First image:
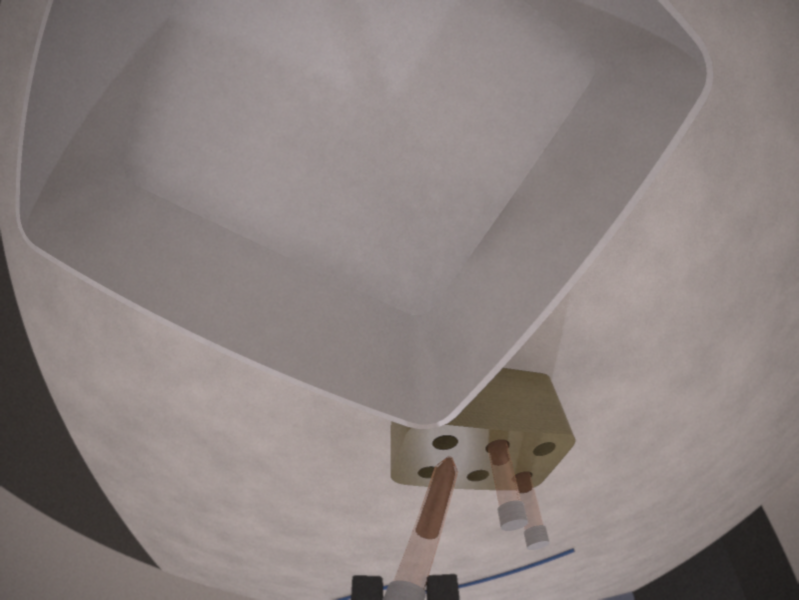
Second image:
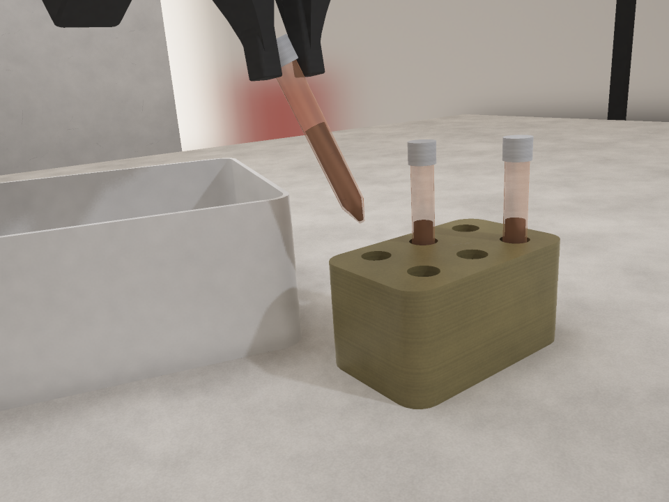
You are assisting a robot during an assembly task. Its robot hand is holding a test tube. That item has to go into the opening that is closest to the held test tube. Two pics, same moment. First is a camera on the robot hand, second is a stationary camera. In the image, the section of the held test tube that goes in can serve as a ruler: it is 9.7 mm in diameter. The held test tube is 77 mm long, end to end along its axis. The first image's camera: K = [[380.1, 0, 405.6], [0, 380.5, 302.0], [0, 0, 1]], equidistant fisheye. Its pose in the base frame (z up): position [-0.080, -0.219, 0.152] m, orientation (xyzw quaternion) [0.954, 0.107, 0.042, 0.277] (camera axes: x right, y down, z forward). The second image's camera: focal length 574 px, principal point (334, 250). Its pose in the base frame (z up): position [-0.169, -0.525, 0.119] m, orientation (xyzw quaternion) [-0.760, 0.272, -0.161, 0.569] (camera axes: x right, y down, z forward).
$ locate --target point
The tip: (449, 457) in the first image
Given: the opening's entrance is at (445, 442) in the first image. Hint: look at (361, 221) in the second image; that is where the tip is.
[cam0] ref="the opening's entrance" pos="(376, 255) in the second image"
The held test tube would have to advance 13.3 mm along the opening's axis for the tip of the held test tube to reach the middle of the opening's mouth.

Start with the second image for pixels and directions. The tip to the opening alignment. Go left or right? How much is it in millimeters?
right, 5.1 mm
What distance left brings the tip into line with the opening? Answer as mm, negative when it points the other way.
-5.1
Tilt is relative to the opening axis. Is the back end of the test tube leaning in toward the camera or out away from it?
toward
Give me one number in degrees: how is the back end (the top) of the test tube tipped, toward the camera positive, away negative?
+5°
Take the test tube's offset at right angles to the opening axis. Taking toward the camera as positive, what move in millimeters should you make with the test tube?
4.4 mm
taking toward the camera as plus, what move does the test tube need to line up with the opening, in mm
+4.4 mm
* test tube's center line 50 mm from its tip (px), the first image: (421, 548)
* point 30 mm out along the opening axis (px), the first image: (451, 498)
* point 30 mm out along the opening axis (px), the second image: (372, 182)
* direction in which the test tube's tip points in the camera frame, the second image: [0.44, 0.84, 0.33]
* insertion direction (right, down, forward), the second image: [0.06, 0.95, 0.30]
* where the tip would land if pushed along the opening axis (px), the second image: (363, 252)
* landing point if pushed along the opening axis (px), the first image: (447, 433)
